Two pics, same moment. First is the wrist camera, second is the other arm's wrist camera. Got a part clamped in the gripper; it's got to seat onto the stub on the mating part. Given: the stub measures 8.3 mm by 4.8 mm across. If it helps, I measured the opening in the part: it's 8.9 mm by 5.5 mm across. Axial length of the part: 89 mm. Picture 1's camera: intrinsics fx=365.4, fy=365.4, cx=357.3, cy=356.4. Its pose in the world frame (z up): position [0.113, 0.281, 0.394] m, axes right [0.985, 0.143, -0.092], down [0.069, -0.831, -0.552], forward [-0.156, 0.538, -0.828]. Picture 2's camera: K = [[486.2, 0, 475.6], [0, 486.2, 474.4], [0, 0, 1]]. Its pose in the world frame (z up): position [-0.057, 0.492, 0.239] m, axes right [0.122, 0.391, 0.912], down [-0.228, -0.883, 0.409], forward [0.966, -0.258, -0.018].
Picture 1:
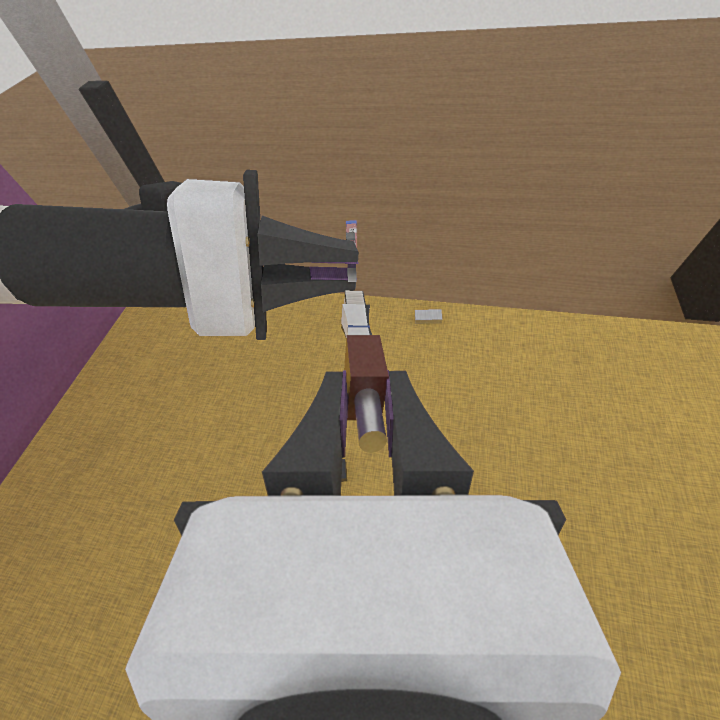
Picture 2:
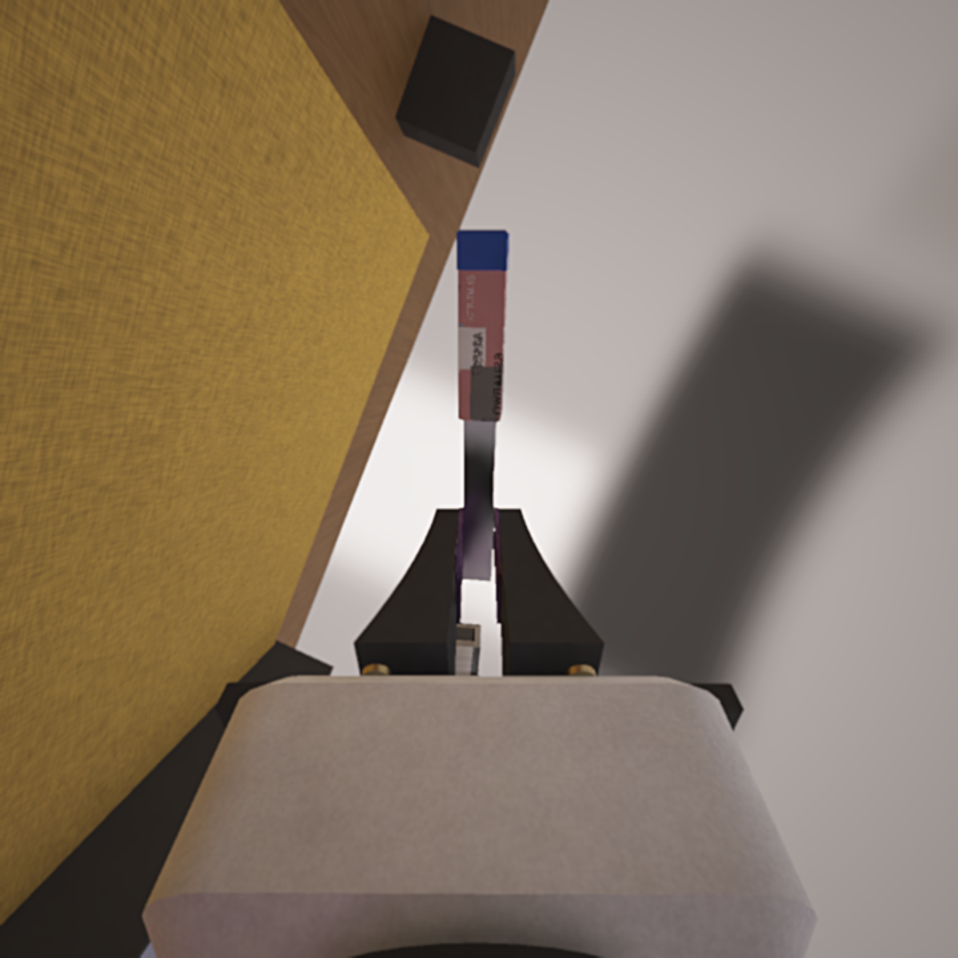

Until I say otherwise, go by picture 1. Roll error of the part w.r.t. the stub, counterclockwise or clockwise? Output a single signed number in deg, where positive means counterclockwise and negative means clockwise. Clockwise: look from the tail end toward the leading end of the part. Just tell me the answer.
-5

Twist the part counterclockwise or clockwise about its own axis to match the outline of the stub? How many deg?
5 degrees counterclockwise

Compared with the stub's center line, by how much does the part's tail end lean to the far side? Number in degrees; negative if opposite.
+4

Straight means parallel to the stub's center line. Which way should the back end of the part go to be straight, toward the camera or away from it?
Toward the camera, by 4°.

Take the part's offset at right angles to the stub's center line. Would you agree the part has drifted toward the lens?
No

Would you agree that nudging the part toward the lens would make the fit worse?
No

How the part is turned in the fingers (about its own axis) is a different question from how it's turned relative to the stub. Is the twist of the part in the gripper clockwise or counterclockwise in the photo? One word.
clockwise

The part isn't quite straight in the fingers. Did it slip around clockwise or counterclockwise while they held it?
It slipped around clockwise, 6 degrees.

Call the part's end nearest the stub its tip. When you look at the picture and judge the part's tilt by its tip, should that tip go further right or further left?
The tip should go further right.

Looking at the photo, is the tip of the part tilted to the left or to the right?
To the left.
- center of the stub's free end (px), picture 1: [352, 275]
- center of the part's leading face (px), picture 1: [353, 301]
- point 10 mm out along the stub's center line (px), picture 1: [352, 282]
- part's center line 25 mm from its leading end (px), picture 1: [357, 329]
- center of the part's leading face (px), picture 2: [460, 633]
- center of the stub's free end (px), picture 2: [477, 576]
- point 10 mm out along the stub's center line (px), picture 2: [477, 603]
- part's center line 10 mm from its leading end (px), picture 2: [458, 655]
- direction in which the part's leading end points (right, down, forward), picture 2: [0.08, -0.88, -0.47]
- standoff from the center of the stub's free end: 22.7 mm
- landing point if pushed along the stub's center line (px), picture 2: [460, 573]
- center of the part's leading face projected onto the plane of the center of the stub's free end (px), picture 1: [353, 283]

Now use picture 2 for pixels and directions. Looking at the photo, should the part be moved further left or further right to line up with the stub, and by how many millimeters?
Further right, 5.0 mm

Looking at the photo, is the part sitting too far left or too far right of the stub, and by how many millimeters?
Too far left, 5.0 mm
